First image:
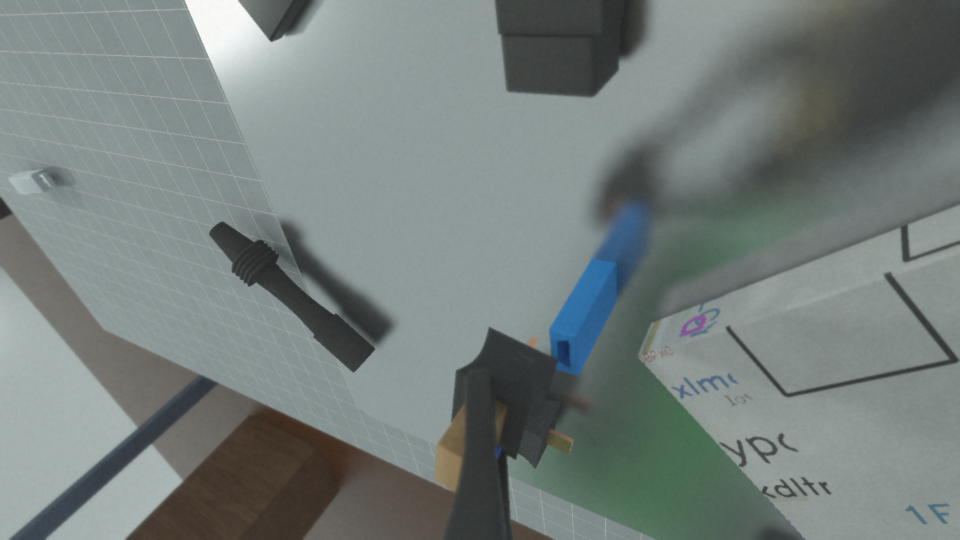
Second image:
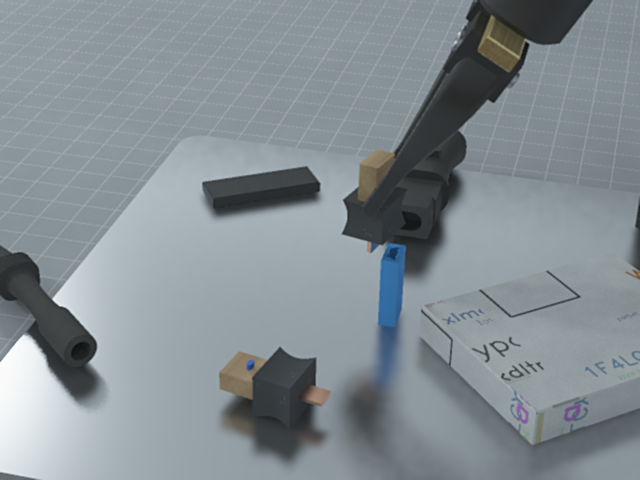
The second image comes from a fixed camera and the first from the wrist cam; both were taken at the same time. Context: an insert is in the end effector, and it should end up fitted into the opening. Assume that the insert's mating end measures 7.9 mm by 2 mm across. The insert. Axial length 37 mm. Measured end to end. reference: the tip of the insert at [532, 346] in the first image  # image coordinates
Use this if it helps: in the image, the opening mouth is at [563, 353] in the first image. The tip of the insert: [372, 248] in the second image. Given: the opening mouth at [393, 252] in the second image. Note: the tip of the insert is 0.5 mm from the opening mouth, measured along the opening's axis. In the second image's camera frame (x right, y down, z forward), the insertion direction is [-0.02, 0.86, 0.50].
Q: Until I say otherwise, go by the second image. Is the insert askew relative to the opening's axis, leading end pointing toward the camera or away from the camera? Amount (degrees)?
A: 1.8° toward

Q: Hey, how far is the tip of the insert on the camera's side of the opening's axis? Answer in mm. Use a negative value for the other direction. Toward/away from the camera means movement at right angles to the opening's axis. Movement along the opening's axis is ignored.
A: -1

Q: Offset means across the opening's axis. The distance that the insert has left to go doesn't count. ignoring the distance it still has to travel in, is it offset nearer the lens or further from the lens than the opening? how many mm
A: further from the lens, 1 mm

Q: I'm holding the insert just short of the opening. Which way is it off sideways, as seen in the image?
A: Left.

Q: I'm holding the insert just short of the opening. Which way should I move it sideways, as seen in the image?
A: Right.

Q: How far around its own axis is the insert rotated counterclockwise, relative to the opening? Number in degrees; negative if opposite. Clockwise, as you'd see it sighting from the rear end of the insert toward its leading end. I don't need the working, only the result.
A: -14.0

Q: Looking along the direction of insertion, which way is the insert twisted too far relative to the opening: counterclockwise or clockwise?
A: clockwise

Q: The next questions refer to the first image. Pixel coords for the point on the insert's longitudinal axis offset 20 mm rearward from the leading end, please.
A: [492, 408]

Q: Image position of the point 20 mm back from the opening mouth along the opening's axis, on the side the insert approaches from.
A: [526, 419]

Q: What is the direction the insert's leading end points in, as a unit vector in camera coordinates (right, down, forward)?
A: [0.49, -0.56, 0.67]

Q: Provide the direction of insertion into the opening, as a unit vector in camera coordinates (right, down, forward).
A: [0.48, -0.58, 0.65]

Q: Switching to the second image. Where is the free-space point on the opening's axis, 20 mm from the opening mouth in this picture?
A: [395, 205]

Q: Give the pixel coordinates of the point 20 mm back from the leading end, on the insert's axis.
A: [375, 200]

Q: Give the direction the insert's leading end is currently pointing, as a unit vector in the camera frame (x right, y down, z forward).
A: [-0.03, 0.88, 0.48]

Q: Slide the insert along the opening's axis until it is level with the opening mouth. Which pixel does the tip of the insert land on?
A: [372, 250]

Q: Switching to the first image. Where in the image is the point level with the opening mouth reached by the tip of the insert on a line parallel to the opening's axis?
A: [533, 345]

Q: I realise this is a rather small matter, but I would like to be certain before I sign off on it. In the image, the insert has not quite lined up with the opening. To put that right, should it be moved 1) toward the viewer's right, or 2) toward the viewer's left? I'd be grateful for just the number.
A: 1
